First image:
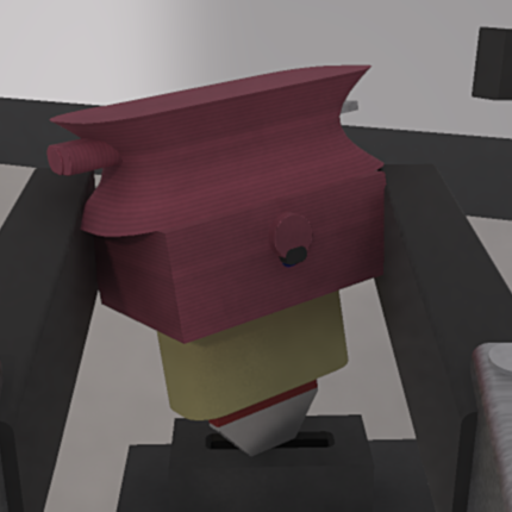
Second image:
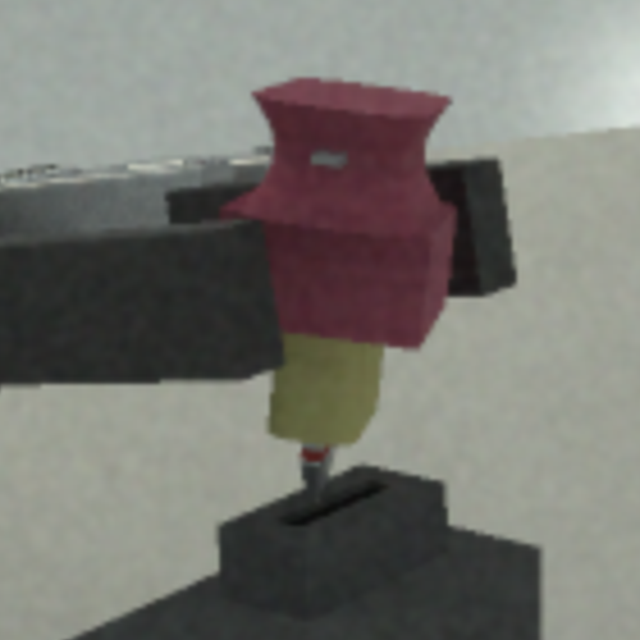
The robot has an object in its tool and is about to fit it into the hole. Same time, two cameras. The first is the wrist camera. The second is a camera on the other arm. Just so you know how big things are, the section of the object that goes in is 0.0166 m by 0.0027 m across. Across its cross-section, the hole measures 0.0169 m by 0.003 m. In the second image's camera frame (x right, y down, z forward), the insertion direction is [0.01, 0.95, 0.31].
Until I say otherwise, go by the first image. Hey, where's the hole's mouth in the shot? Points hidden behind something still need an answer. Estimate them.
(269, 440)
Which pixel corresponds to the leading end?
(271, 445)
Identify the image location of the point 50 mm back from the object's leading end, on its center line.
(216, 92)
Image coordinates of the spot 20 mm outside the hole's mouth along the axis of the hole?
(269, 310)
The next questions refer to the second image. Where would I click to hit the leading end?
(316, 492)
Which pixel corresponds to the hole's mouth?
(334, 503)
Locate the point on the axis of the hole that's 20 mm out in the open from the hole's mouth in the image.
(327, 350)
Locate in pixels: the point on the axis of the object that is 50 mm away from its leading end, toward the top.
(358, 97)
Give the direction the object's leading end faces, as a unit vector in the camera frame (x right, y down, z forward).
[-0.13, 0.96, 0.24]
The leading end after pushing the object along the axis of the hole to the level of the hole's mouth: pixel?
(316, 499)
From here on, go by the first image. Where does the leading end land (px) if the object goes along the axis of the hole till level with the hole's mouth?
(271, 451)
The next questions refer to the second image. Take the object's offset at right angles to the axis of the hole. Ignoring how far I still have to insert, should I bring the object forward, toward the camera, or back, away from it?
I should bring it forward.
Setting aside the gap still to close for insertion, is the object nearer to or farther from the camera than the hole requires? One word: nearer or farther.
farther
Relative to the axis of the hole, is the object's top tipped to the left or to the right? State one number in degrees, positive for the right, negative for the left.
8
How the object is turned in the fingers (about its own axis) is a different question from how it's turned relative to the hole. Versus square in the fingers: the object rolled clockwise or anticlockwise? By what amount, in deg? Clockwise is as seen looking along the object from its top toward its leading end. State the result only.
Anticlockwise, 31°
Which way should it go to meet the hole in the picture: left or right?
Right
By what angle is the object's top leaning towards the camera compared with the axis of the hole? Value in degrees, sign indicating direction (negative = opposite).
-3
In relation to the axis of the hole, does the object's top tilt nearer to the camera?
No
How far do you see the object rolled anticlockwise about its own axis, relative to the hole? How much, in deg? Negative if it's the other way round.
31
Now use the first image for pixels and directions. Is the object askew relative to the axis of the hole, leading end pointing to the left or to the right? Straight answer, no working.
Right
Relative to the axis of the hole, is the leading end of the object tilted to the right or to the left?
Right
